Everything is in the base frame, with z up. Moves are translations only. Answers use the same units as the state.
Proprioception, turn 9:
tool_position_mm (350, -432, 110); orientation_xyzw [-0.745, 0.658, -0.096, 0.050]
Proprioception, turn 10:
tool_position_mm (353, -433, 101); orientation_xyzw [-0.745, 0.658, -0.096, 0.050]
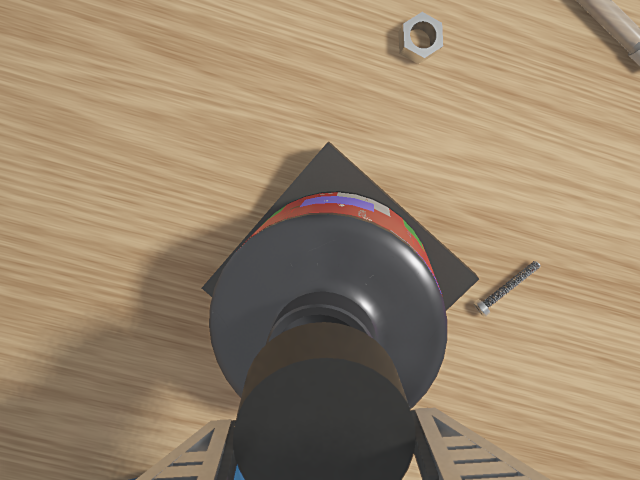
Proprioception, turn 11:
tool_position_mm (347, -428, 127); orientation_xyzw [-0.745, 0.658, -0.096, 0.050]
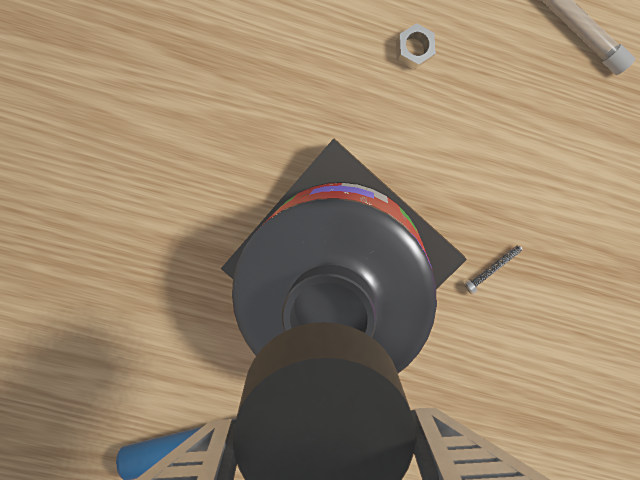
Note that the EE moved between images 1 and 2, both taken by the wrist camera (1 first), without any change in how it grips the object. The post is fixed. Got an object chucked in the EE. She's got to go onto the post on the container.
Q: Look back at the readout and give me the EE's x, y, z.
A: (347, -428, 127)
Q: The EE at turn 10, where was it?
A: (353, -433, 101)
